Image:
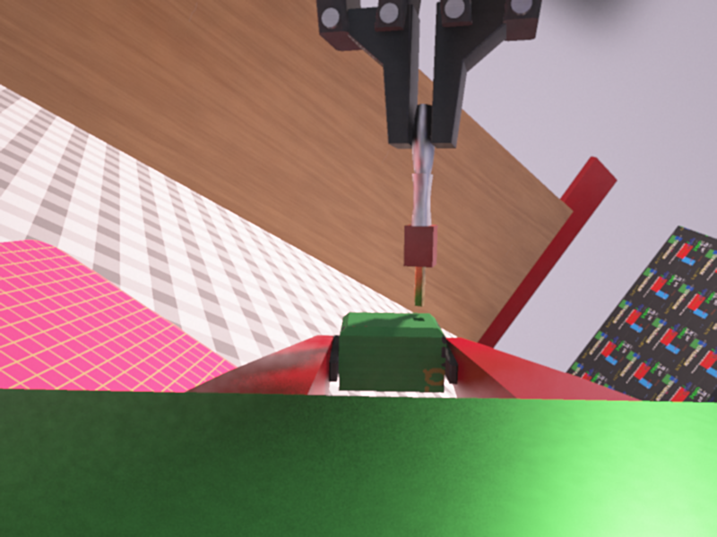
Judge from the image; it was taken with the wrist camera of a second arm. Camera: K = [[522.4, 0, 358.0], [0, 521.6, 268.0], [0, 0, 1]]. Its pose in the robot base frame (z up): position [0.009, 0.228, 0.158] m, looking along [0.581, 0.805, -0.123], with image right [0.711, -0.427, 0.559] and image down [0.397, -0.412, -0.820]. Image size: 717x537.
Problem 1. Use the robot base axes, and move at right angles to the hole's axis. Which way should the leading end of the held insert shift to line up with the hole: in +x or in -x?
-x
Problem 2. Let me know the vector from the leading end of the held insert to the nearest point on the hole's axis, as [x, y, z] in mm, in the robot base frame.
[-4.3, -5.5, -0.4]
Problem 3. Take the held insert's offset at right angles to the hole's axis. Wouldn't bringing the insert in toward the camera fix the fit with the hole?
Yes
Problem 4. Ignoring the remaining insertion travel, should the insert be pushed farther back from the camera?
No.
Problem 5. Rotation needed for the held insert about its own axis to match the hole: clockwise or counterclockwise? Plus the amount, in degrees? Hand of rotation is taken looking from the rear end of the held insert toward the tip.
Unclear from this view: probably between 5 deg counterclockwise and 36 deg counterclockwise. I'd look again from closer, or from another side.
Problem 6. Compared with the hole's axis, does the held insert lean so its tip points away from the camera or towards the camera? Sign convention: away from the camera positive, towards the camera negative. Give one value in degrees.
0
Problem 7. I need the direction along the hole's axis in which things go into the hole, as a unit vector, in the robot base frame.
[0.46, -0.30, -0.84]
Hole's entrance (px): (418, 319)
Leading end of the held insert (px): (419, 305)
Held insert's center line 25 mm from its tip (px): (421, 214)
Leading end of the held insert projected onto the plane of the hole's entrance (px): (418, 313)
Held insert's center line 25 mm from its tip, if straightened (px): (422, 214)
